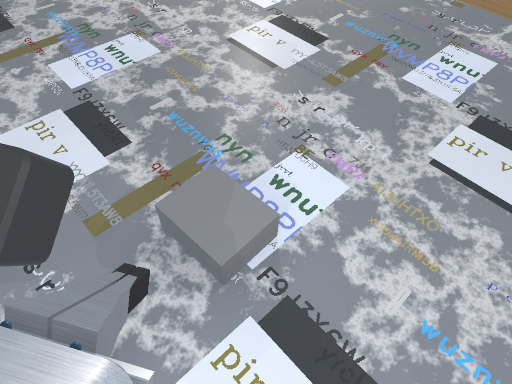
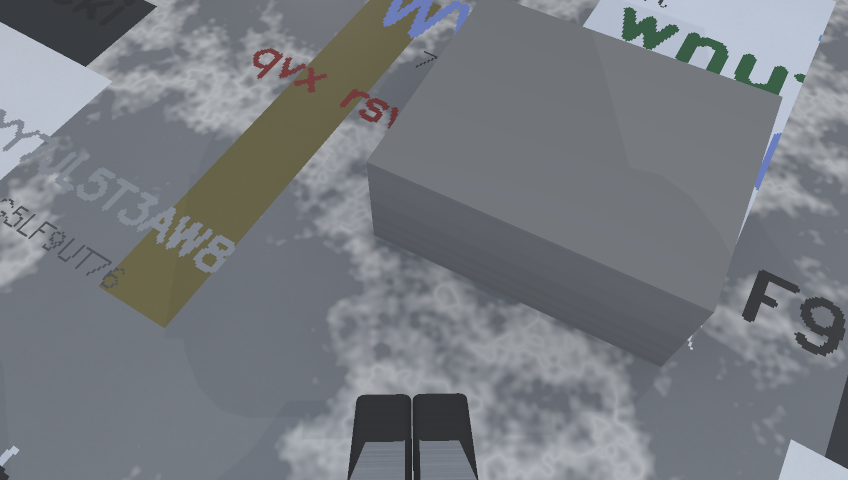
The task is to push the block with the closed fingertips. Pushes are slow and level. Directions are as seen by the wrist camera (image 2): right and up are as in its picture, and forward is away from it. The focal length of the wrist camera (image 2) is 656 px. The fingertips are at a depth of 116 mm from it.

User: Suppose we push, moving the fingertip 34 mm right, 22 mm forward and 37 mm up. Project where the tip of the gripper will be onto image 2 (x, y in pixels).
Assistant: [578, 229]

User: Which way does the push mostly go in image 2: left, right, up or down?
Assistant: up

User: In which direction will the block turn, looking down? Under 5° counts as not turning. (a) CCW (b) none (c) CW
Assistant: a
